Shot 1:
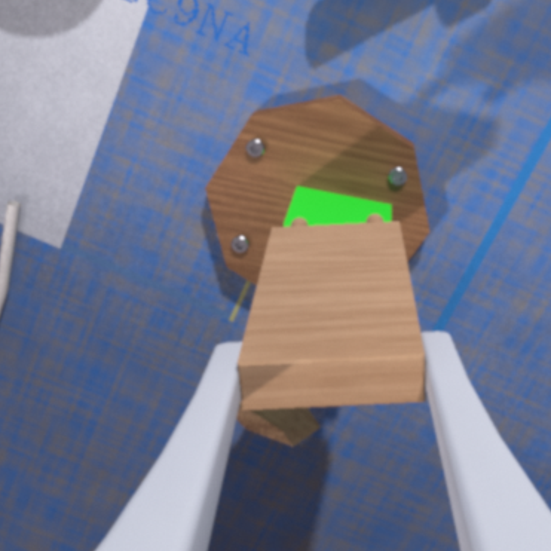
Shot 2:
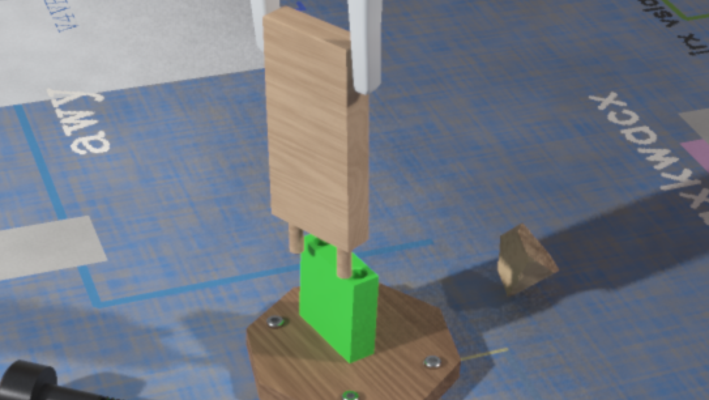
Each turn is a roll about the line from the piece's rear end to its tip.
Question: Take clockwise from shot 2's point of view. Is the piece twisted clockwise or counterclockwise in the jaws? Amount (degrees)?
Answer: 0 deg
